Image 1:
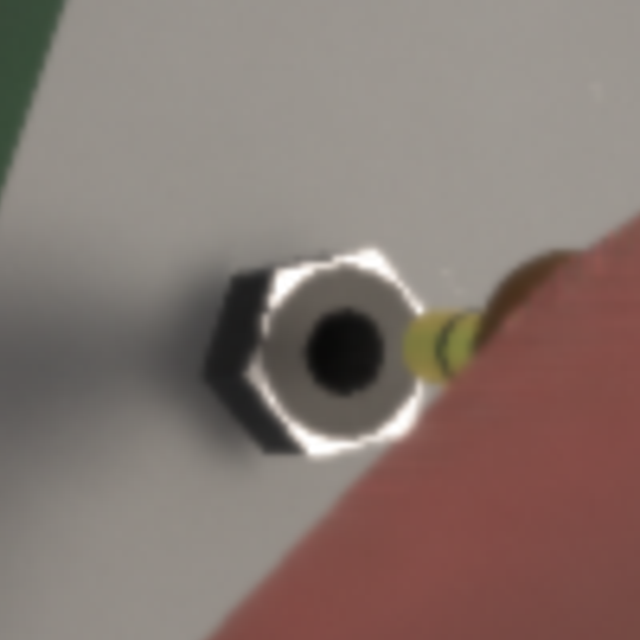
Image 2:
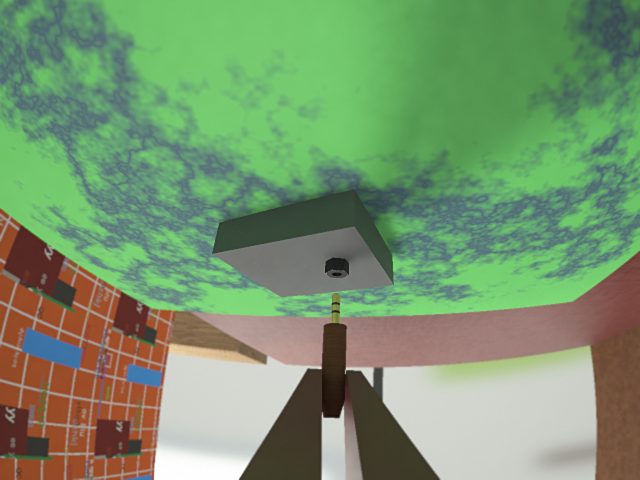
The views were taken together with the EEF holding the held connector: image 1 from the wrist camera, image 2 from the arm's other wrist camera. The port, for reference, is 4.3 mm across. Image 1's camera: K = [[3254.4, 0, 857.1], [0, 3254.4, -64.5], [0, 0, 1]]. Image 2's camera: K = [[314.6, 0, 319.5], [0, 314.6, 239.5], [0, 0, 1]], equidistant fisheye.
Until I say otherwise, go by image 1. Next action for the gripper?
Swing the held connector's tail end 2.3 degrees toward the top of the picture and 2.4 degrees to the far side, pivoting on its tip. Then push it straight in.
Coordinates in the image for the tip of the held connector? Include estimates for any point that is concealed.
(432, 346)
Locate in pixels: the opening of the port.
(344, 352)
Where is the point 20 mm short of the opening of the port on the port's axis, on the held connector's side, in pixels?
(543, 349)
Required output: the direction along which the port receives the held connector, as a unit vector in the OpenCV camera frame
[-0.57, 0.11, 0.82]
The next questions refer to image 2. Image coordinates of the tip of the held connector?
(336, 294)
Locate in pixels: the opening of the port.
(336, 274)
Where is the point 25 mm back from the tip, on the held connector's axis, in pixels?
(334, 352)
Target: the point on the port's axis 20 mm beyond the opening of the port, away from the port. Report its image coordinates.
(335, 319)
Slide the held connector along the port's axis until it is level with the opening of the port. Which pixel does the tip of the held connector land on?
(336, 274)
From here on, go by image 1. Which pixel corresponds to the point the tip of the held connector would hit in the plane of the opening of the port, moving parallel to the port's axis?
(348, 348)
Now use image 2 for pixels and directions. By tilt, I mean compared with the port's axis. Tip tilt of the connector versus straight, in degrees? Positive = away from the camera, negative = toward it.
+3.3°
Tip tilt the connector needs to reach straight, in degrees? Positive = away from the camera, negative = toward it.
-3.3°
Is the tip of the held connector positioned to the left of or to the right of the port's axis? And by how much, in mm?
0.0 mm
